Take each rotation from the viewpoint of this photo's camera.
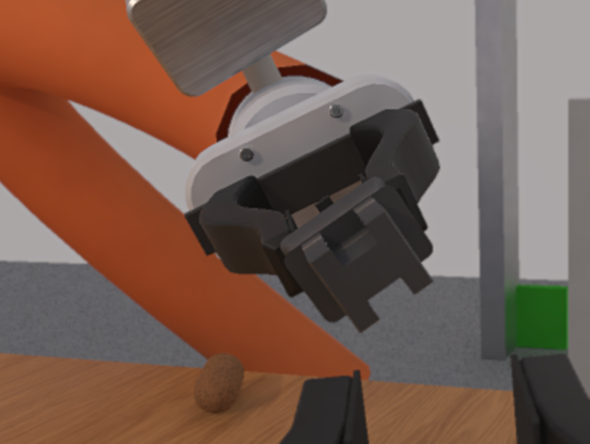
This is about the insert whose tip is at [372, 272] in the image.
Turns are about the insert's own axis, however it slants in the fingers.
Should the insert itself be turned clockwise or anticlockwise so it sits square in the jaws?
Clockwise

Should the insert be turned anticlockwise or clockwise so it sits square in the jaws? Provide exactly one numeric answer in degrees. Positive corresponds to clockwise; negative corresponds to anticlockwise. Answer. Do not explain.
8
